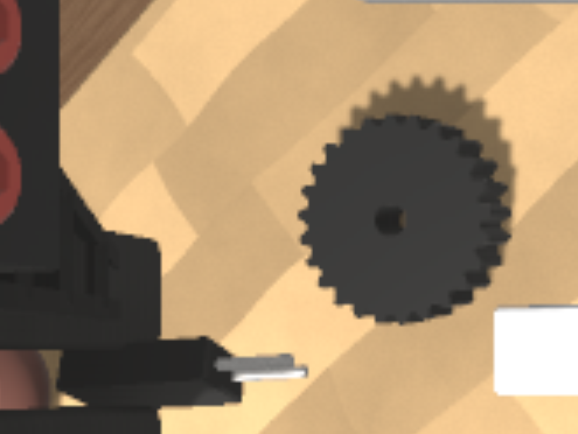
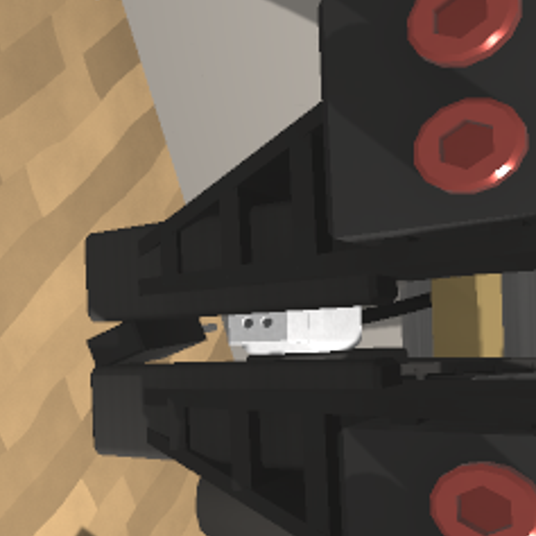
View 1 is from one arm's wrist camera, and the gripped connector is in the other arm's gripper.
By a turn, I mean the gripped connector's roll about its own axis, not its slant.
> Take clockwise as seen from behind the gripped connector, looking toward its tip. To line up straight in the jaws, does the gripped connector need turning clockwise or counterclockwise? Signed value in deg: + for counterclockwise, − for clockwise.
-19
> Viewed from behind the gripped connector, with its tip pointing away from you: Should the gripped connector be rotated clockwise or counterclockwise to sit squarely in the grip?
clockwise
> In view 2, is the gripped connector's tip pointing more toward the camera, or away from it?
away
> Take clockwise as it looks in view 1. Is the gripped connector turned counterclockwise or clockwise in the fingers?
clockwise
